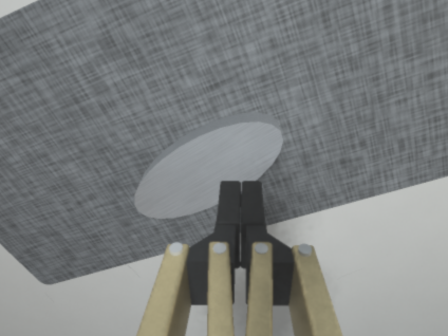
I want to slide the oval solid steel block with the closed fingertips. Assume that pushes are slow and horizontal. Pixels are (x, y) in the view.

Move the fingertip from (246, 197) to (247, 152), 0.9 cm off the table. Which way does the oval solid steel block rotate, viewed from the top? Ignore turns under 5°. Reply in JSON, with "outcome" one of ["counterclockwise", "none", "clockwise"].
{"outcome": "counterclockwise"}
